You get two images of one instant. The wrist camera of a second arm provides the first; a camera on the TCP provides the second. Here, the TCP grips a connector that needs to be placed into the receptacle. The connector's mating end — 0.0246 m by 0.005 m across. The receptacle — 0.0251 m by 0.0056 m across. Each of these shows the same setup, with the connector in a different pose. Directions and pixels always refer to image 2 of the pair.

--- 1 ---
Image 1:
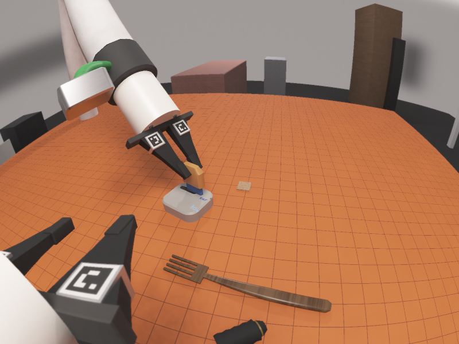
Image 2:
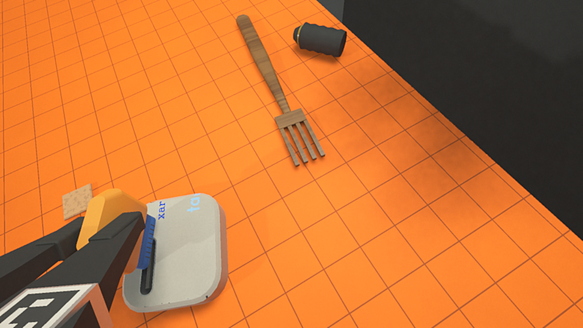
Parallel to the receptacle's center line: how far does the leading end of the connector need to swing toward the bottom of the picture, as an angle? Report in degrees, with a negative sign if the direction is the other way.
0
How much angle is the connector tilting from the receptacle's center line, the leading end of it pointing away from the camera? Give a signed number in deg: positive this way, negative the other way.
0
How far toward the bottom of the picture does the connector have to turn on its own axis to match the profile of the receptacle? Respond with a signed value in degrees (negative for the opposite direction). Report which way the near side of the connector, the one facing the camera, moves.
-5
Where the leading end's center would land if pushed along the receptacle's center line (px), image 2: (149, 242)

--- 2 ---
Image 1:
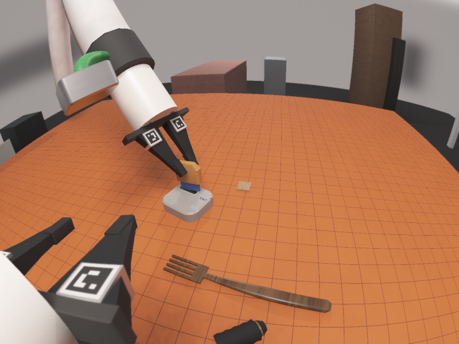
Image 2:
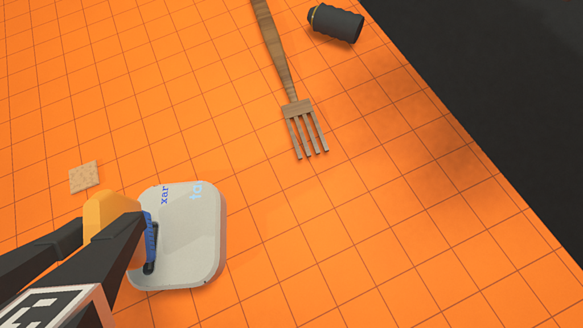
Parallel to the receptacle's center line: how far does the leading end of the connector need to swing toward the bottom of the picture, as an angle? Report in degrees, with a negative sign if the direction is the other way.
0
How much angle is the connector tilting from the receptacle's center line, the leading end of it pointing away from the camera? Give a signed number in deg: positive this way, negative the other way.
0
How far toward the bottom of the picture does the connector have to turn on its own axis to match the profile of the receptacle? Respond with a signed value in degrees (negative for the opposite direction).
13
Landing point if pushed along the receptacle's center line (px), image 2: (152, 237)
